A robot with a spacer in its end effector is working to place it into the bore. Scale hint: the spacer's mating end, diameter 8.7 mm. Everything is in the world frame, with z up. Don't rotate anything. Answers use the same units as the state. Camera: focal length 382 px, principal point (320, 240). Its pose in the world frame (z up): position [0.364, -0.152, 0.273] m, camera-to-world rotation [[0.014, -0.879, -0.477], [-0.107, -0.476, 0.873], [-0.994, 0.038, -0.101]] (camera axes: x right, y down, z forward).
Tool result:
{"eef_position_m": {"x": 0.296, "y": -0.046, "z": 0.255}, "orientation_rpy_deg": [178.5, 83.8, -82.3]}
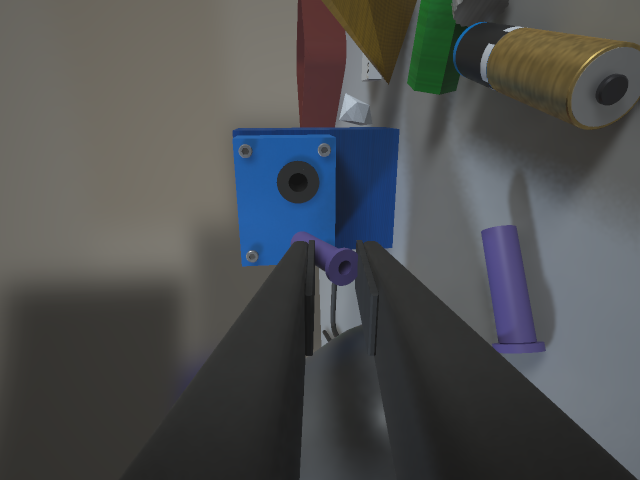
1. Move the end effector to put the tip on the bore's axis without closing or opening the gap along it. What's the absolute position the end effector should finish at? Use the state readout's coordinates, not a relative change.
{"x": 0.311, "y": -0.043, "z": 0.254}
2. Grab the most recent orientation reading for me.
[178.5, 83.8, -82.3]
